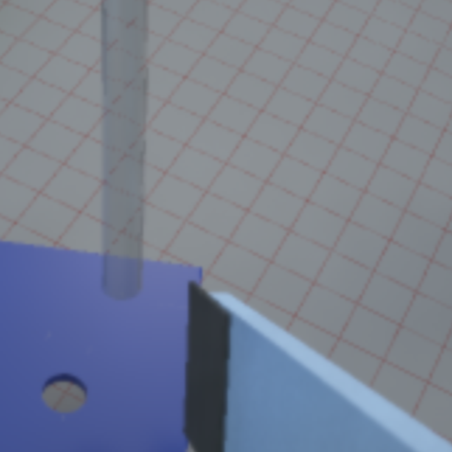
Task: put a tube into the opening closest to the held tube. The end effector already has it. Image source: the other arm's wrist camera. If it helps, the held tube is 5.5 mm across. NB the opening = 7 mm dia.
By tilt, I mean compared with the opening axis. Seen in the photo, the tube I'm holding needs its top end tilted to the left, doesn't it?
No
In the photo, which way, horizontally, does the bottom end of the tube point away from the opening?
Right
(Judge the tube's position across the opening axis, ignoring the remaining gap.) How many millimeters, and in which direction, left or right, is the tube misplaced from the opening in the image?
6.3 mm, right
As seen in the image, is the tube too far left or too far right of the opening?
Too far right
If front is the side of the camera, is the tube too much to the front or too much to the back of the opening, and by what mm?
Too much to the back, 2.5 mm.
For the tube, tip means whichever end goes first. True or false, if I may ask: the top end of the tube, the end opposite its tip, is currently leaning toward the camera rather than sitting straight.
False
